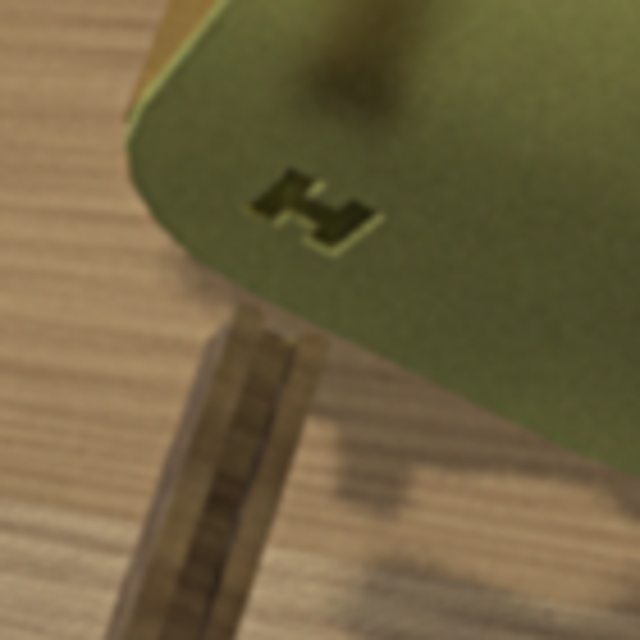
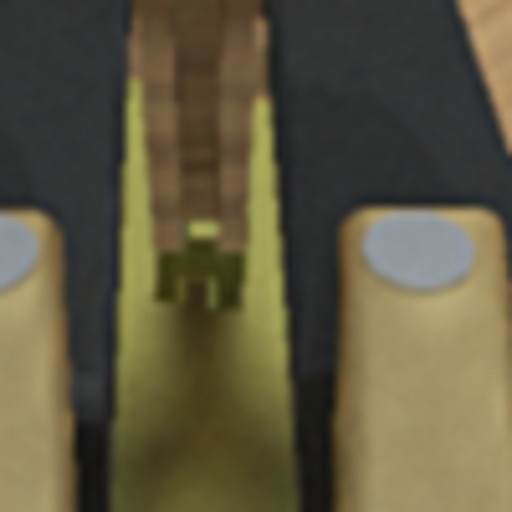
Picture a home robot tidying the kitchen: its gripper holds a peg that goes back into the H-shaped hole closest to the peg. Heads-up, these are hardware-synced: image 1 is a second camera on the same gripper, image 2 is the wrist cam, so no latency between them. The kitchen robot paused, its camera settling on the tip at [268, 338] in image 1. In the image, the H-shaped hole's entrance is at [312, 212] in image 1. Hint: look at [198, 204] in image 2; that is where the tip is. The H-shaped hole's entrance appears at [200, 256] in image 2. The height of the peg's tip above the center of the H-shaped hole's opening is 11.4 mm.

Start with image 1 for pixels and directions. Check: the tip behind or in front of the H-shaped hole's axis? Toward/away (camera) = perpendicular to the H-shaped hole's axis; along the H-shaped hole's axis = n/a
Behind

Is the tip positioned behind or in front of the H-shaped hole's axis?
Behind

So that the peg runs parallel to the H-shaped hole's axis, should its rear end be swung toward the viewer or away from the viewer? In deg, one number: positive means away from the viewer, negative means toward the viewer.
2

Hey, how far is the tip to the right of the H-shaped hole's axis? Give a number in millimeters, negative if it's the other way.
-0.1

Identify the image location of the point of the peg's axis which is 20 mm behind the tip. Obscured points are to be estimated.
[194, 560]

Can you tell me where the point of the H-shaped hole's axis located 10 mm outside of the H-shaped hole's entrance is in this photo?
[276, 318]

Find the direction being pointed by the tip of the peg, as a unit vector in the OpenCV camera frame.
[0.33, -0.90, 0.29]

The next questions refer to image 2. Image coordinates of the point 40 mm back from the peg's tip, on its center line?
[196, 26]

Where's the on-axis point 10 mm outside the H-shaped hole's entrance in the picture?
[200, 220]

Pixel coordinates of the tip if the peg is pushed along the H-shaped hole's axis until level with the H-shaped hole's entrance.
[199, 247]

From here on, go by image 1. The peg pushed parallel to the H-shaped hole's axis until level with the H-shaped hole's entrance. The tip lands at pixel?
[309, 217]

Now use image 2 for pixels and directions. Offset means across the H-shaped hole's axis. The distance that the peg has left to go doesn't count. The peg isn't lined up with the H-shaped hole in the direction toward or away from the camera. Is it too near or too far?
Too far

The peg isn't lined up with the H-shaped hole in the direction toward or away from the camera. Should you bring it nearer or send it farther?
Nearer

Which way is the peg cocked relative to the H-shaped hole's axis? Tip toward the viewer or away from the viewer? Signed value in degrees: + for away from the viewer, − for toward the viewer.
2

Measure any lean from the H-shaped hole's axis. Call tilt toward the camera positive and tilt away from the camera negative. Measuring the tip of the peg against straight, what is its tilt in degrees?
-2°
